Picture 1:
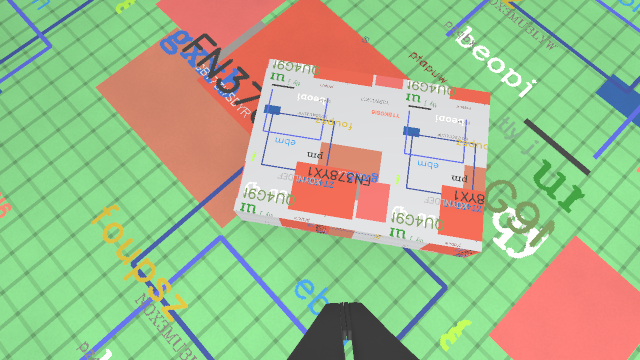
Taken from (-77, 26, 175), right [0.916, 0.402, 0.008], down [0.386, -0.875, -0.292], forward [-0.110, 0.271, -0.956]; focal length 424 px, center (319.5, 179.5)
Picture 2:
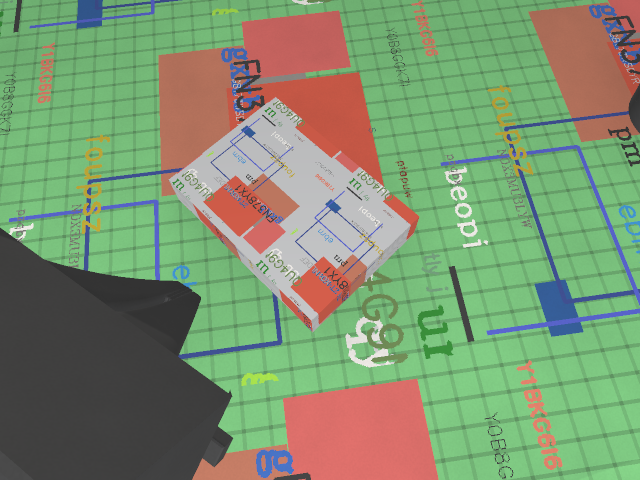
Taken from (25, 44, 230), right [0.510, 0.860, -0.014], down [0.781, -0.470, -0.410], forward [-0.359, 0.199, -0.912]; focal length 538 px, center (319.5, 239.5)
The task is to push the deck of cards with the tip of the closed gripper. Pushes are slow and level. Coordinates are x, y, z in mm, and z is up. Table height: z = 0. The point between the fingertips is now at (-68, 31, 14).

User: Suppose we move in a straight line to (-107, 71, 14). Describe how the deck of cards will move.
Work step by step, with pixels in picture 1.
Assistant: The push goes from (343, 306) to (292, 169).
In picture 1, it goes mostly up.
The center of mass is at (365, 156).
The push's line passes left of the center of mass.
Pushing up, left of the center of mass, turns it clockwise.
Answer: It slides, and turns clockwise by about 25° (seen from above).
